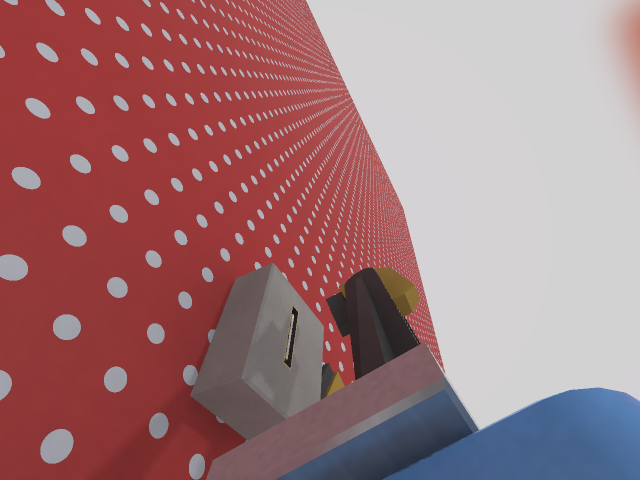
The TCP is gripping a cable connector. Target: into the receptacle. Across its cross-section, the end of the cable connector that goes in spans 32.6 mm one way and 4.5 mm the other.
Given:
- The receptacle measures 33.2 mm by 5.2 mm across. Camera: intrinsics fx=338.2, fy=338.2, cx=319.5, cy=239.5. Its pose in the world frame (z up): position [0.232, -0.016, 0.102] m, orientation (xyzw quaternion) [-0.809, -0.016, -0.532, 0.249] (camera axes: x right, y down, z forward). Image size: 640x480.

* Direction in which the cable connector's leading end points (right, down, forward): [-0.90, 0.43, -0.05]
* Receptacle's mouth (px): (291, 334)
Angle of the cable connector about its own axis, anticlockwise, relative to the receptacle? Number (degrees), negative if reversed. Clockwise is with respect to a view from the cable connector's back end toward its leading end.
-16.8
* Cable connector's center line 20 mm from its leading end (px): (374, 296)
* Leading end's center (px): (333, 316)
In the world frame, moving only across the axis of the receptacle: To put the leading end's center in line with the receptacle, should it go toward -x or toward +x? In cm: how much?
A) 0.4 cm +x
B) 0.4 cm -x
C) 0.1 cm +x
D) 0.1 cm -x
A
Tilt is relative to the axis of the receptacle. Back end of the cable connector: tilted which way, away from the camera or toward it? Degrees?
Away from the camera, 19.9°
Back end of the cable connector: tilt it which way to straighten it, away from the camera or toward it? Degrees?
Toward the camera, 19.9°
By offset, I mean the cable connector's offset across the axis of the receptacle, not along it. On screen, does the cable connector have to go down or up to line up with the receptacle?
Down
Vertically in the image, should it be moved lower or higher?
Lower
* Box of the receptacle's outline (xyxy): [283, 305, 298, 368]
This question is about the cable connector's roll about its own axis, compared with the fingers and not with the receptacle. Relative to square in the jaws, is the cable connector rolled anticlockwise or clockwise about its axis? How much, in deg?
Anticlockwise, 1.5°
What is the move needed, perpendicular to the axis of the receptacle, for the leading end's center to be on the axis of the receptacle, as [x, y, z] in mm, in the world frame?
[3.6, -0.7, 0.0]
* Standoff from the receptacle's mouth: 2.4 cm
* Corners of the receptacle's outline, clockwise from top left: (292, 305), (298, 312), (290, 368), (283, 362)
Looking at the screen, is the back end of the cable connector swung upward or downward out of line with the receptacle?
upward
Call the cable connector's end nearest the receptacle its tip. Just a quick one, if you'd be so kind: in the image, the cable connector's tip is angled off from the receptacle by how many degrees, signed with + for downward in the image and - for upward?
+6.3°
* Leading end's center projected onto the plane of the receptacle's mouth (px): (287, 332)
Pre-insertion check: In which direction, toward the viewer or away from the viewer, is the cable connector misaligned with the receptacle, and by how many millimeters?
Toward the viewer, 3 mm
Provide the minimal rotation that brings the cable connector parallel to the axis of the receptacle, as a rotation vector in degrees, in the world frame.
[11, -18, 0]
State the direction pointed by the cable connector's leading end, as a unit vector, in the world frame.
[-0.31, -0.18, -0.93]
